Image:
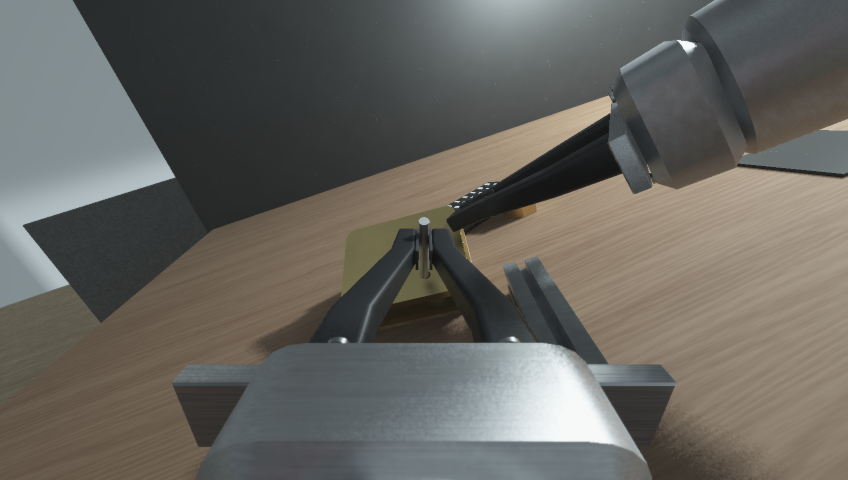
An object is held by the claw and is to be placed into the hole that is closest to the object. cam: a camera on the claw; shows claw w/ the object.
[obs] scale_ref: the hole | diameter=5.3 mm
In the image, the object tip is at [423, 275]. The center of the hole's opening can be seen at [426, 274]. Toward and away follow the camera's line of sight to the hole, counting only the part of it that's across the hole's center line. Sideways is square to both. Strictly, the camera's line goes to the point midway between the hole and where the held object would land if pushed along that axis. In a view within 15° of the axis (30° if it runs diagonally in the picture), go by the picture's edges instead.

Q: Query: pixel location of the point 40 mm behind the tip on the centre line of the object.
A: [423, 228]

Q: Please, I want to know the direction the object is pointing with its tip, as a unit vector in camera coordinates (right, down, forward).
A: [0.00, 0.63, 0.78]

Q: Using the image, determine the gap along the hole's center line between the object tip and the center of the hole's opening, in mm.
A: 5.1 mm

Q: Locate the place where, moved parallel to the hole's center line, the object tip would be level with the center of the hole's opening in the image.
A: [426, 280]

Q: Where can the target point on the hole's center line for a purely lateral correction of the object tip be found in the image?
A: [423, 270]

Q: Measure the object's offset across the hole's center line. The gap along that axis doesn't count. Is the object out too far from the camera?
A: No

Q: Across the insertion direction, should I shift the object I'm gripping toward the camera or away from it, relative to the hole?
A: I should shift it away from the camera.

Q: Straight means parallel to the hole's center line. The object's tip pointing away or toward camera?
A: away

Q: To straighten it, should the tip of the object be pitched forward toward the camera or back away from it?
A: The tip should be pitched forward toward the camera.
